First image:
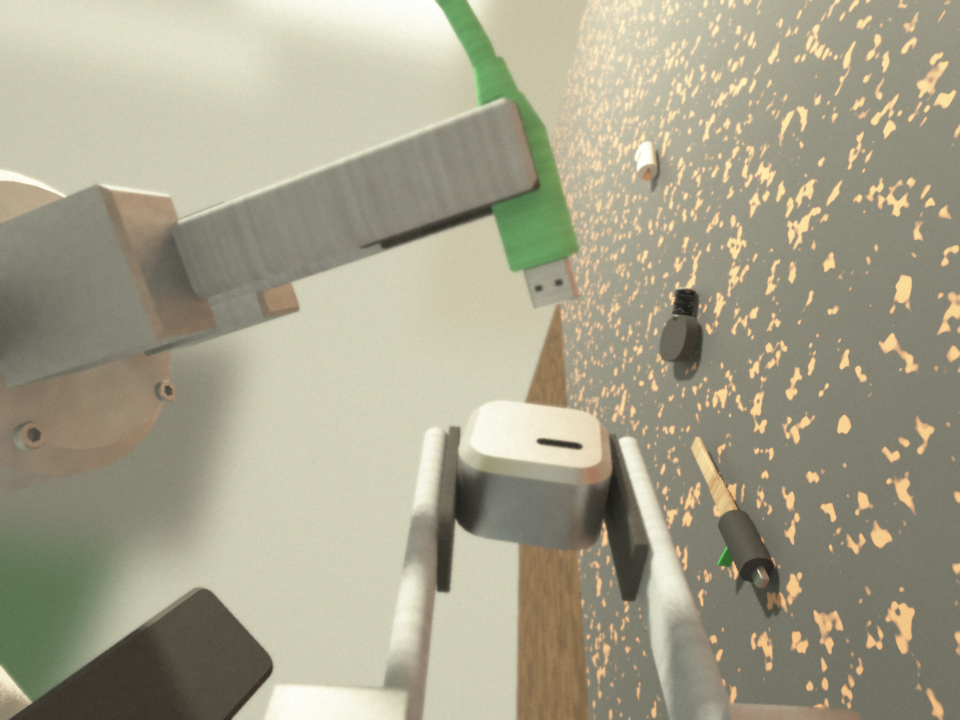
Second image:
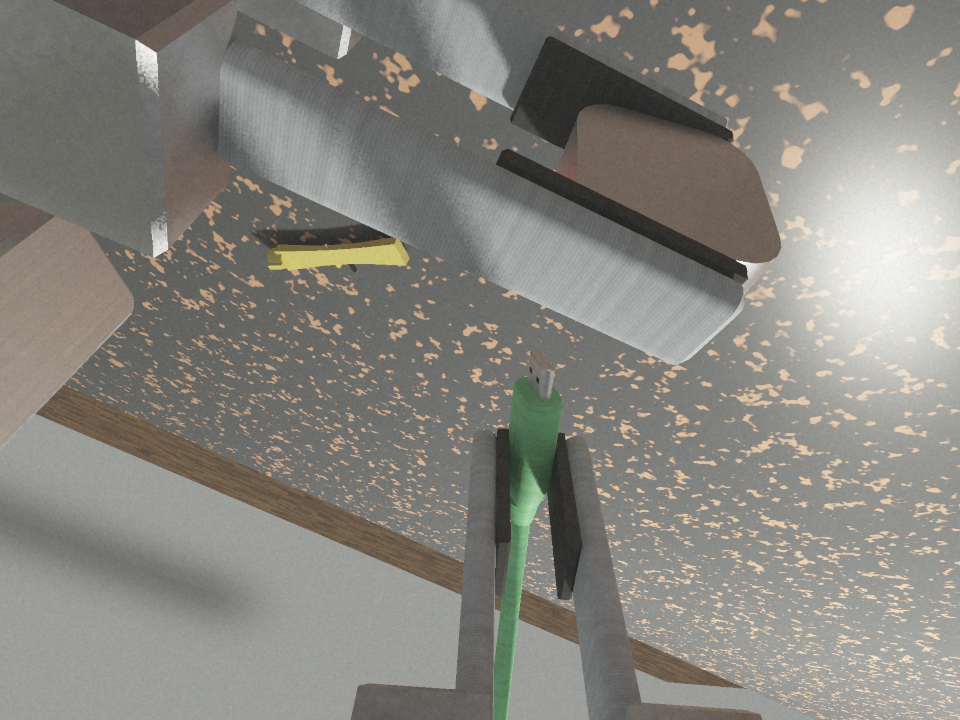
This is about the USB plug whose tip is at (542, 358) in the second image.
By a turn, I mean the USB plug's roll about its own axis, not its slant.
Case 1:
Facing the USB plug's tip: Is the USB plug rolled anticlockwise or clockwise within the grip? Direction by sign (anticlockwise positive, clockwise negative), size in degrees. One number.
18

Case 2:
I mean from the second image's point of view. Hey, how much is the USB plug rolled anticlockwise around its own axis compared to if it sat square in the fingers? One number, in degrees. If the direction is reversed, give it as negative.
18
